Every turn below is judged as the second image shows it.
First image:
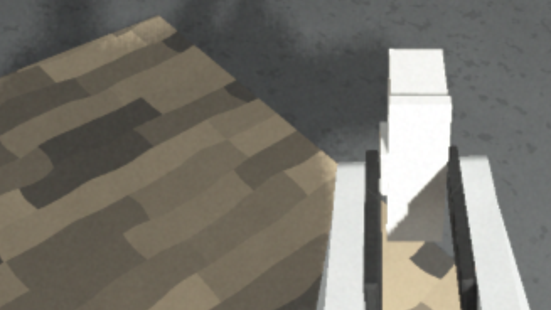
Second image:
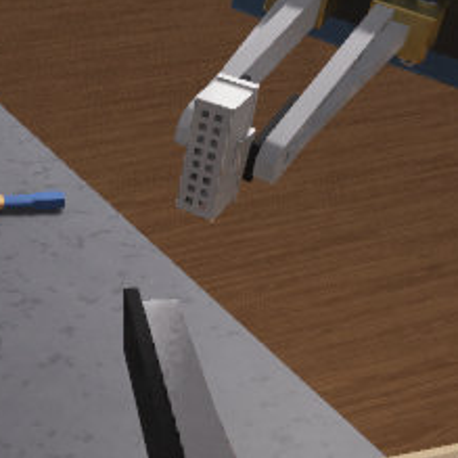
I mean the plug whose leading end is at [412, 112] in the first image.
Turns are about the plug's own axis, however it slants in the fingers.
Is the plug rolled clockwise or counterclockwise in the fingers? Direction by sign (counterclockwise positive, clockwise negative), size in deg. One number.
4
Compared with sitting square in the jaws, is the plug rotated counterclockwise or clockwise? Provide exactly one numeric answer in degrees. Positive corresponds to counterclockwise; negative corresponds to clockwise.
4
